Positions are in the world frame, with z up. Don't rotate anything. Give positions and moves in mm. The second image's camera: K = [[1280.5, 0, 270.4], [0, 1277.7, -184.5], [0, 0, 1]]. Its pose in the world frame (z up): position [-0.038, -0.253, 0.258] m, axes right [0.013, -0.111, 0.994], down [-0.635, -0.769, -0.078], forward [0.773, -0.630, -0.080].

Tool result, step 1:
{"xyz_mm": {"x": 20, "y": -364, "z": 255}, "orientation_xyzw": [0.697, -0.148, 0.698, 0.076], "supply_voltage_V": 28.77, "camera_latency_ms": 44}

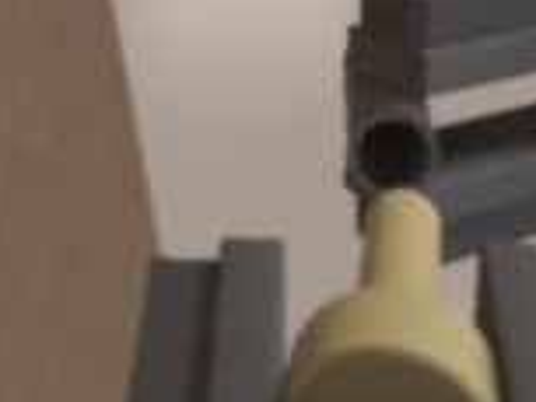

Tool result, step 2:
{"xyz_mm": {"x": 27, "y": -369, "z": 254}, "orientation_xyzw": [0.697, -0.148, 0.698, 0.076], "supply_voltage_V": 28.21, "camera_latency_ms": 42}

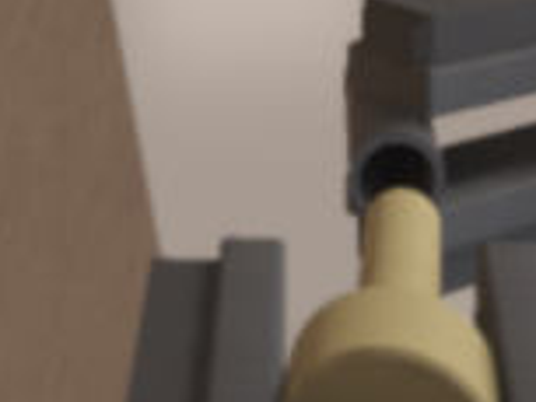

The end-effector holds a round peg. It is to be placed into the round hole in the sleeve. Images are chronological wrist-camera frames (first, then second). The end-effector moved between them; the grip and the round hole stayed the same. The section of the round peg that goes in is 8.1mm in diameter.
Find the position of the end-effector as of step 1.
{"x": 20, "y": -364, "z": 255}

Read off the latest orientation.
[0.697, -0.148, 0.698, 0.076]

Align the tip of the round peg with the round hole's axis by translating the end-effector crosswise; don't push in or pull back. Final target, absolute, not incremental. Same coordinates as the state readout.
{"x": 27, "y": -369, "z": 254}
